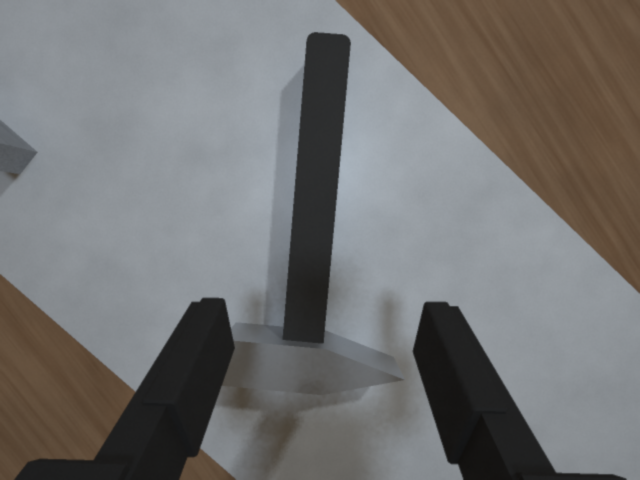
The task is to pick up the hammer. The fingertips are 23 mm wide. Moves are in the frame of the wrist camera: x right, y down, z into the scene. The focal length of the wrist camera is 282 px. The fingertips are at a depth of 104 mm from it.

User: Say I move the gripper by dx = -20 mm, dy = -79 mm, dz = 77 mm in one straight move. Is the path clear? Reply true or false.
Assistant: false

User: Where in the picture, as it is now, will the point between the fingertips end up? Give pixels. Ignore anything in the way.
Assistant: (291, 166)
